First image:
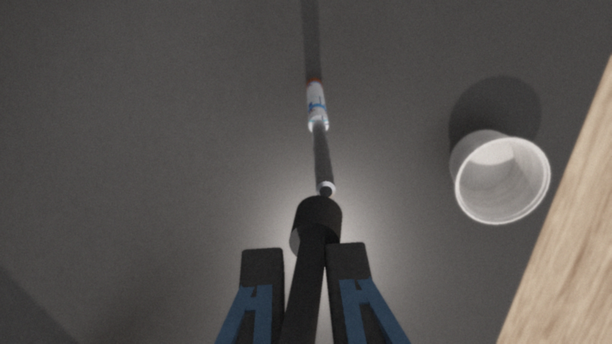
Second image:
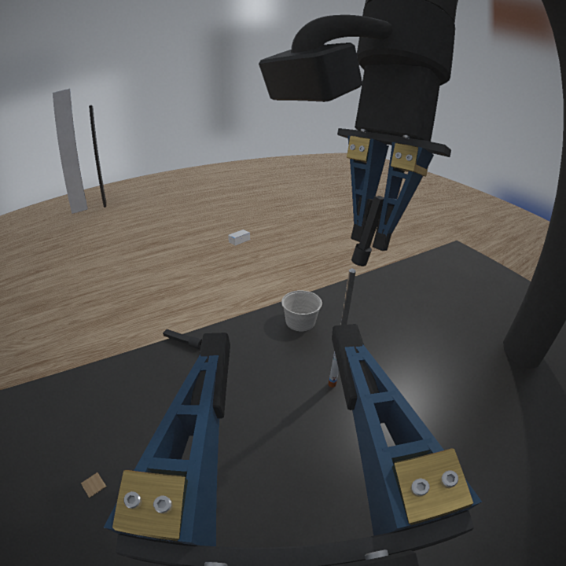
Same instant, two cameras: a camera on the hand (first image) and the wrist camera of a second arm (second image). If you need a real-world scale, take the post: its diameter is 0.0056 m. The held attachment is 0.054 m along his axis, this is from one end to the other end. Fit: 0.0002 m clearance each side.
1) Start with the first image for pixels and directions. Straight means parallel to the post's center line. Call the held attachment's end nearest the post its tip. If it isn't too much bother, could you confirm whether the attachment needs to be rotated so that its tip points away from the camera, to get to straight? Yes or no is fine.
Yes
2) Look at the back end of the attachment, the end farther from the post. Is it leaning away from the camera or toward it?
Away
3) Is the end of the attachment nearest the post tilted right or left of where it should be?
right
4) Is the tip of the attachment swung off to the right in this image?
Yes.
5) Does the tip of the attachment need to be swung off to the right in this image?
No.
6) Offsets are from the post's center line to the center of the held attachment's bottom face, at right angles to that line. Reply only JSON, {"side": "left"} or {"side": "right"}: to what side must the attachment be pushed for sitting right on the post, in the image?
{"side": "right"}
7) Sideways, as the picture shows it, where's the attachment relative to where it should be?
Too far left
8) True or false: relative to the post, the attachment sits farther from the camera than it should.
True
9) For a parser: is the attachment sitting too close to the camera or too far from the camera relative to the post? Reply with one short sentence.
It is too far from the camera.
